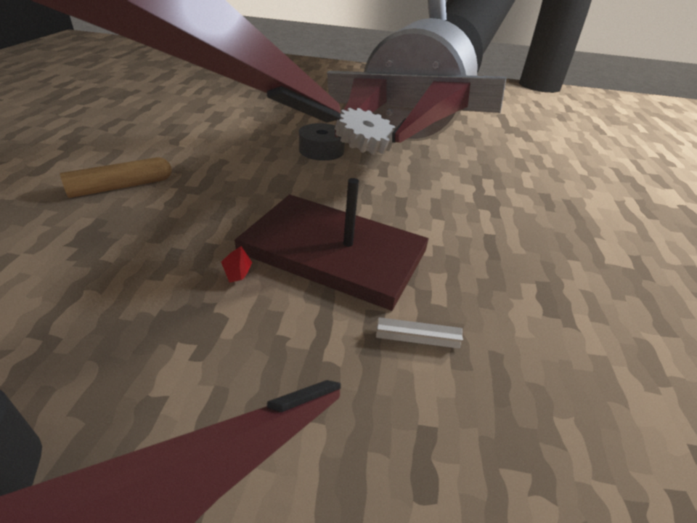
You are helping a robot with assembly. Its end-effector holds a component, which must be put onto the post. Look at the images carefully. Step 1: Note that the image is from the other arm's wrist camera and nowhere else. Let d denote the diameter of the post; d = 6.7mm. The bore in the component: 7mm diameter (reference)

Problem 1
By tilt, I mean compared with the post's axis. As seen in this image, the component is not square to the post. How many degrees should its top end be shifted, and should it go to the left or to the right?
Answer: 12 degrees, to the left
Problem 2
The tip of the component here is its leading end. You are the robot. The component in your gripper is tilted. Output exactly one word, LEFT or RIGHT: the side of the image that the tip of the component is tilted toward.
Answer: LEFT
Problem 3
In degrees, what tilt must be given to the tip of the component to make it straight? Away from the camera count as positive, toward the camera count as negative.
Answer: -5°
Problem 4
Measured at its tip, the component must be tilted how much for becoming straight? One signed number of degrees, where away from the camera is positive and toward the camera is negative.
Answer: -5°
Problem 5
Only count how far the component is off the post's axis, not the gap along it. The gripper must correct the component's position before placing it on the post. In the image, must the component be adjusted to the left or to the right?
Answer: To the left
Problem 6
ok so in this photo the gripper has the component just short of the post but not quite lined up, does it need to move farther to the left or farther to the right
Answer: farther to the left
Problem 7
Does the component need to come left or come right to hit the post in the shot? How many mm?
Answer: Left, 3.7 mm
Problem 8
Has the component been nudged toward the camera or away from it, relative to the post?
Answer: Away from it
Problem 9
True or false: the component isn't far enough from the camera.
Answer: False
